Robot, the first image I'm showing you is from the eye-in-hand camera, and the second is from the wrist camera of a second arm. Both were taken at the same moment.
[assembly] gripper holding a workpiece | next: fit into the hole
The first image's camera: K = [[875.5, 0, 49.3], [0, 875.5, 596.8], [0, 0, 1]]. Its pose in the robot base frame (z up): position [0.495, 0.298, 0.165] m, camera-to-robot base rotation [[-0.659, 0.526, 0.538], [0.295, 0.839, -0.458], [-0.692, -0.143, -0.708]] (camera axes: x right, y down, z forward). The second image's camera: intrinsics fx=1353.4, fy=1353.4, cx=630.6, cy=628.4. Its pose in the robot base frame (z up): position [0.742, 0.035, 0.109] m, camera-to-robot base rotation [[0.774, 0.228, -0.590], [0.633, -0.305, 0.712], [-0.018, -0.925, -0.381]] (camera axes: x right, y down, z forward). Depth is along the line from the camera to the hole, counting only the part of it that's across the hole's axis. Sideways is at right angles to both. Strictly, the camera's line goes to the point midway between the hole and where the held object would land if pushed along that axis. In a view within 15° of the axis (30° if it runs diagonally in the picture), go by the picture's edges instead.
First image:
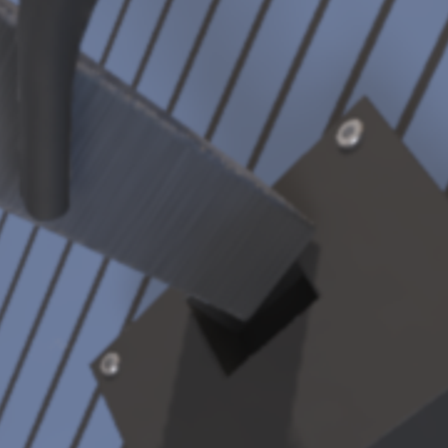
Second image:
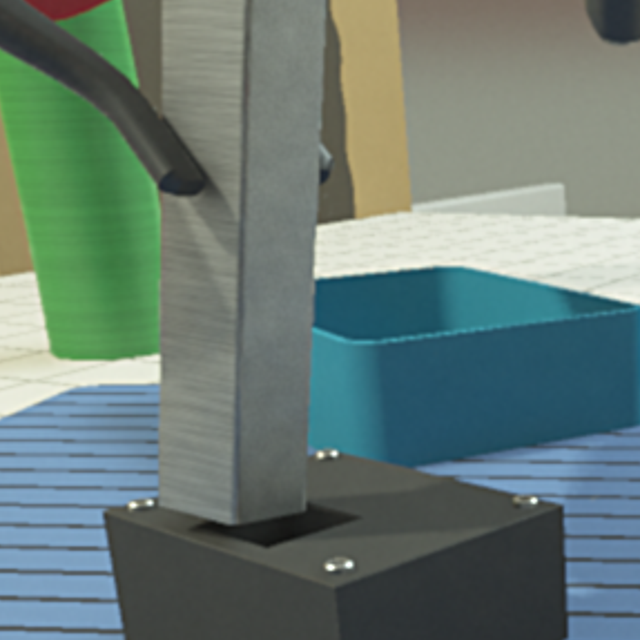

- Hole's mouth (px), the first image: (246, 297)
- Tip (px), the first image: (248, 247)
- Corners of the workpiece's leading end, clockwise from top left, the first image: (250, 170), (319, 228), (246, 322), (184, 263)
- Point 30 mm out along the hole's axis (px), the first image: (150, 228)
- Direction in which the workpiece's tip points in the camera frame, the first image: [0.67, -0.01, 0.74]
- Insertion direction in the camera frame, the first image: [0.69, 0.14, 0.71]
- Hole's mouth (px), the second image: (279, 521)
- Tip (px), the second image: (232, 507)
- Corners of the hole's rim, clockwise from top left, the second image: (198, 525), (290, 498), (360, 517), (268, 547)
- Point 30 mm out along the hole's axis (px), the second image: (260, 366)
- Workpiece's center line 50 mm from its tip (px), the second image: (239, 237)
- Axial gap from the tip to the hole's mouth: 3.4 mm
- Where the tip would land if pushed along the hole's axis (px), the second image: (235, 524)
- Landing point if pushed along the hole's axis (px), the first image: (257, 254)
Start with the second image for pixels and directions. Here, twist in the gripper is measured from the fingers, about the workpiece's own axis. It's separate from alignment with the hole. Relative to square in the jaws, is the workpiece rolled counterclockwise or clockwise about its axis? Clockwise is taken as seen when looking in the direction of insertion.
Counterclockwise
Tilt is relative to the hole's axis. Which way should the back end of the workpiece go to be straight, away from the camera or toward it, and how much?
Toward the camera, 2.8 degrees.
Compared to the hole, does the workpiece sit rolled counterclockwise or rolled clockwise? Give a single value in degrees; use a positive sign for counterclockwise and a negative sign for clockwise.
11.2
